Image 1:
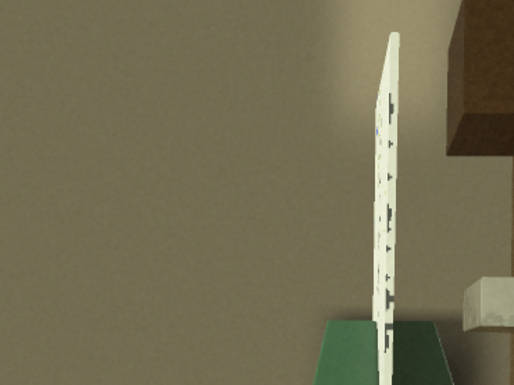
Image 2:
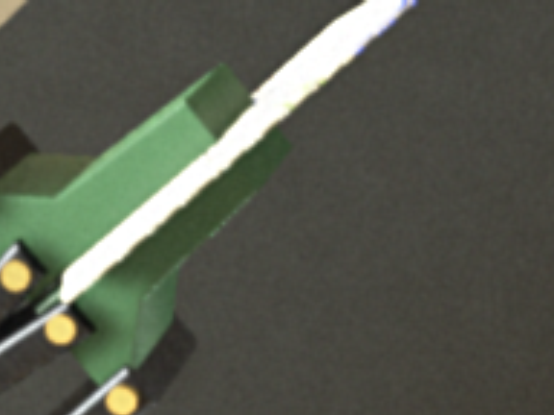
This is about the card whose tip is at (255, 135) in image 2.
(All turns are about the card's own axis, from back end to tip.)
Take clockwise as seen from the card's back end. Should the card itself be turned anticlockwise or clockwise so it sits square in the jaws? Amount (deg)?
0.0 degrees
